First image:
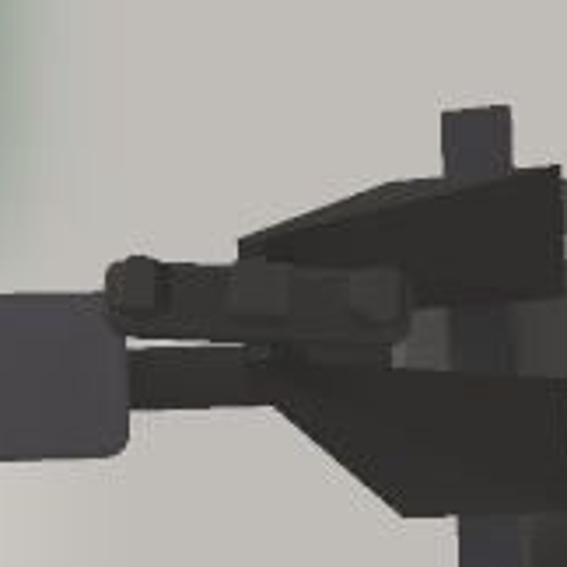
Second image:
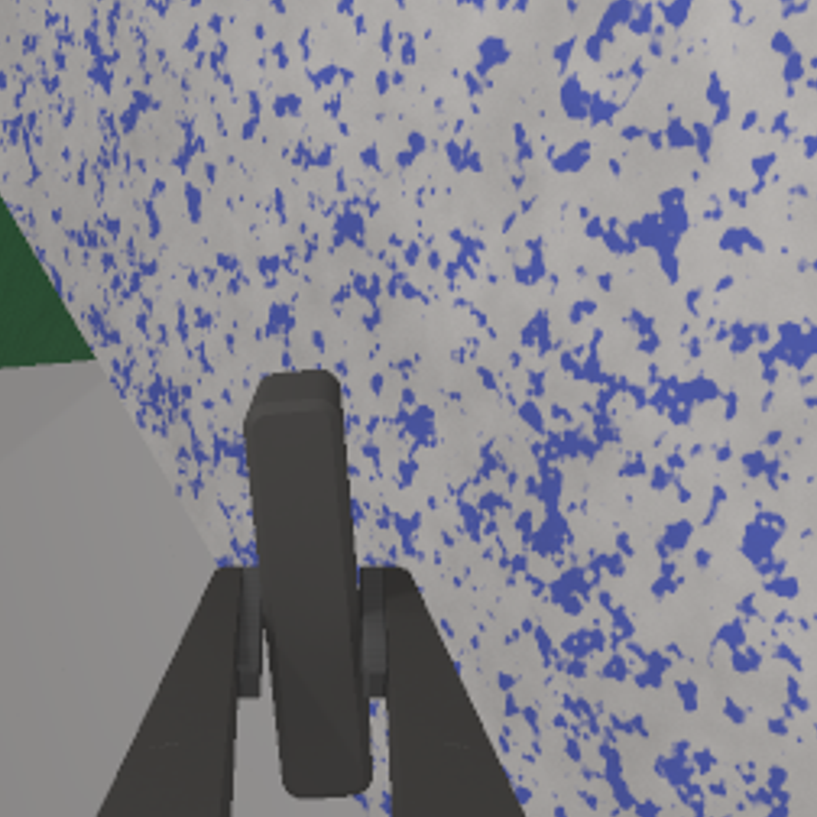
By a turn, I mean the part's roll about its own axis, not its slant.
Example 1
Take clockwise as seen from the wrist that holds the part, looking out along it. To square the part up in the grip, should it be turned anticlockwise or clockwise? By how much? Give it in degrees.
clockwise, 6°
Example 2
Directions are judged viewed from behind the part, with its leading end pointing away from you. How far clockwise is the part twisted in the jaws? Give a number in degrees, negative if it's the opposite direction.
-6
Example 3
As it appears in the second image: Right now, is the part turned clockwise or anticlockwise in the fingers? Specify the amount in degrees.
anticlockwise, 6°
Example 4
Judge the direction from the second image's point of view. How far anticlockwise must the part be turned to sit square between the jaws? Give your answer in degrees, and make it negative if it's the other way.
-6
